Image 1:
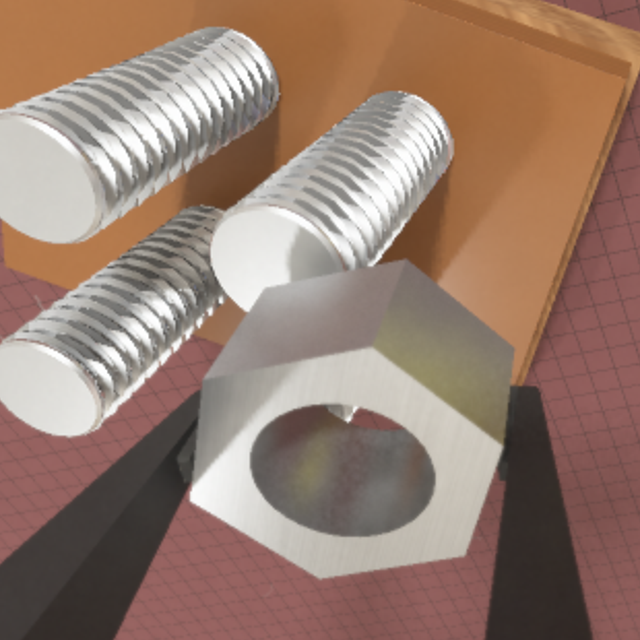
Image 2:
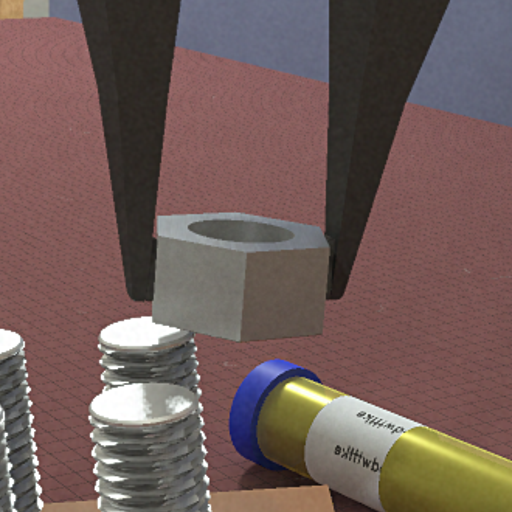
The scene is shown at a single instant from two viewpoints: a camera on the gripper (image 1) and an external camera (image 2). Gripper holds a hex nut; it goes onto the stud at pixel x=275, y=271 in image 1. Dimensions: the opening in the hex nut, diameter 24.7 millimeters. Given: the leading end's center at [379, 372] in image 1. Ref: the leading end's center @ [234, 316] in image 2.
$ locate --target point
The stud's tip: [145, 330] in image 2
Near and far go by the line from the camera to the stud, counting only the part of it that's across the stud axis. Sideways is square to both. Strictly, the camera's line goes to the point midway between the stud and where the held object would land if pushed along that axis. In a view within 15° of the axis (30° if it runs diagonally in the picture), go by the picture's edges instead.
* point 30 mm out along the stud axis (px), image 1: [147, 402]
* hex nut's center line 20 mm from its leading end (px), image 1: [344, 471]
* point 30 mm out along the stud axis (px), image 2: [134, 209]
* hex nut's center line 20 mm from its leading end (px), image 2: [240, 232]
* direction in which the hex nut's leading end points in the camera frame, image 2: [-0.06, 0.99, 0.16]
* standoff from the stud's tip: 5 mm
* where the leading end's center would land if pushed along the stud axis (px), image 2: [235, 335]
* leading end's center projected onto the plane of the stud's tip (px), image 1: [390, 354]
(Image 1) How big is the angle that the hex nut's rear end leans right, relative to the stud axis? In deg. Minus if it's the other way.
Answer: 7
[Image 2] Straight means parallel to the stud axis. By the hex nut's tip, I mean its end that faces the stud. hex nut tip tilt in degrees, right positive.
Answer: -9
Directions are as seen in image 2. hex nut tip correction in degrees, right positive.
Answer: 9
